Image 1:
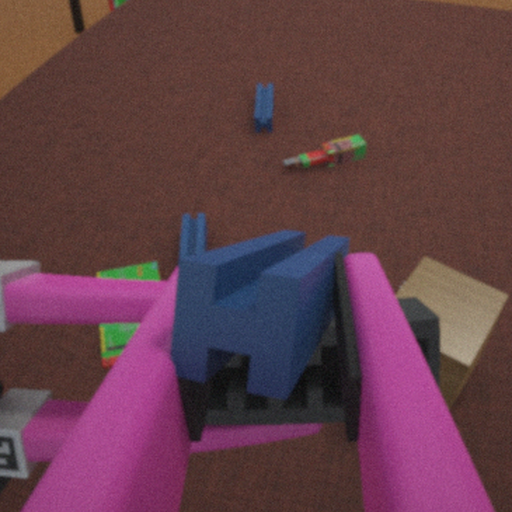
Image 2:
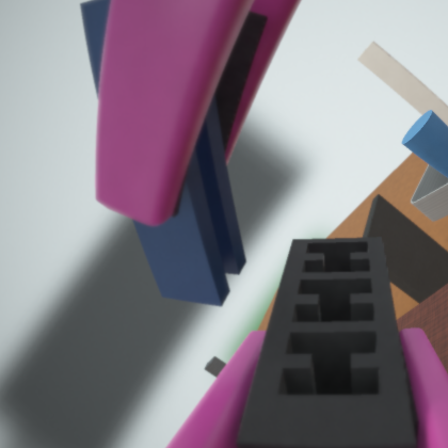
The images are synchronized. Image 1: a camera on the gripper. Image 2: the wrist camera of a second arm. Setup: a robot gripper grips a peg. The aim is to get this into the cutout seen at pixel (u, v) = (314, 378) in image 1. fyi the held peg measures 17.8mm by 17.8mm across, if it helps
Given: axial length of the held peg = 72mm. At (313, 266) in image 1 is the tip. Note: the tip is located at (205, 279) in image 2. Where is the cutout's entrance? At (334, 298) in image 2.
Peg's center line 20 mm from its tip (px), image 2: (185, 215)
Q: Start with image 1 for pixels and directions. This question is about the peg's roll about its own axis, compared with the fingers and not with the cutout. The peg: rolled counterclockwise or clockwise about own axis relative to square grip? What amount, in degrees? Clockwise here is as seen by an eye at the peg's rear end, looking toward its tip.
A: Clockwise, 8 deg
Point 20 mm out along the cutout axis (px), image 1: (316, 403)
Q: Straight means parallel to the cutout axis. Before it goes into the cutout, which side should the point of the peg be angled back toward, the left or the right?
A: It should be angled back toward the left.
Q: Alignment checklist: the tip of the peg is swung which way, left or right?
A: right
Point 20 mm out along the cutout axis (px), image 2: (330, 227)
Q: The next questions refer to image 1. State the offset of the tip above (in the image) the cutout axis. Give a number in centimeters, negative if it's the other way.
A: 3.43
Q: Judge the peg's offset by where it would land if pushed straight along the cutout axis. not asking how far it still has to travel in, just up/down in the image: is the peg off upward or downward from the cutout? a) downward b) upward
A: b
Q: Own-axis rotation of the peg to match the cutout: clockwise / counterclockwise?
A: Counterclockwise
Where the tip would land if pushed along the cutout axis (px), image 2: (208, 296)
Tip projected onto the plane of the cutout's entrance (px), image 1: (313, 263)
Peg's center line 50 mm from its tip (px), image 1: (269, 301)
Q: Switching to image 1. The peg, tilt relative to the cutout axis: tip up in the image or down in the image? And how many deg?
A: 0 deg
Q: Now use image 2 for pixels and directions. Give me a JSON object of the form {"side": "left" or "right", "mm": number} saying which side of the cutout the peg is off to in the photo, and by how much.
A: {"side": "left", "mm": 33.0}
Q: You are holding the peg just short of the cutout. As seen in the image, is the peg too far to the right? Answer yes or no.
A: No
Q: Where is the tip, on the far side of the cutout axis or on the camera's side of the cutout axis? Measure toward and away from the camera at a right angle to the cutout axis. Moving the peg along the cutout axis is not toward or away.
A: Far side
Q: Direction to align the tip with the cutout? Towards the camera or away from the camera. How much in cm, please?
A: Towards, 0.95 cm
